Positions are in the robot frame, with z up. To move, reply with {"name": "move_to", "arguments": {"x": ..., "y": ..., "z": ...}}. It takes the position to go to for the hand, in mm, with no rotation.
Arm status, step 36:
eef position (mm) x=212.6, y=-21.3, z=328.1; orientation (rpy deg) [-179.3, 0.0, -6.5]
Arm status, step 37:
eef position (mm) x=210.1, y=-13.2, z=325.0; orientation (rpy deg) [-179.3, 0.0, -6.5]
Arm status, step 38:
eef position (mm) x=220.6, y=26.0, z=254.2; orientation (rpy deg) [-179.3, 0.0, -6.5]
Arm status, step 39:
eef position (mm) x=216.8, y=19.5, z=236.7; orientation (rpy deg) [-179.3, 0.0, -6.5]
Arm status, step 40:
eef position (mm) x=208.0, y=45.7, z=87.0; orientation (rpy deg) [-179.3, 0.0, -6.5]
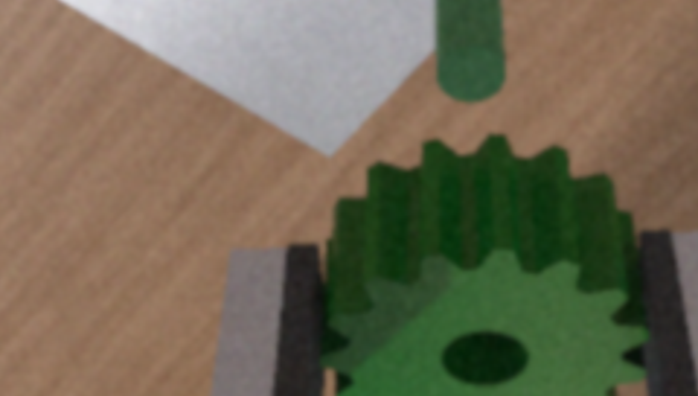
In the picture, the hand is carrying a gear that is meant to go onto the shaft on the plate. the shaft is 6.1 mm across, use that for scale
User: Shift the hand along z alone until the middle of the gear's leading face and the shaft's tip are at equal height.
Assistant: {"name": "move_to", "arguments": {"x": 208.0, "y": 45.7, "z": 69.8}}
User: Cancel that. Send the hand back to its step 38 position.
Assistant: {"name": "move_to", "arguments": {"x": 220.6, "y": 26.0, "z": 254.2}}
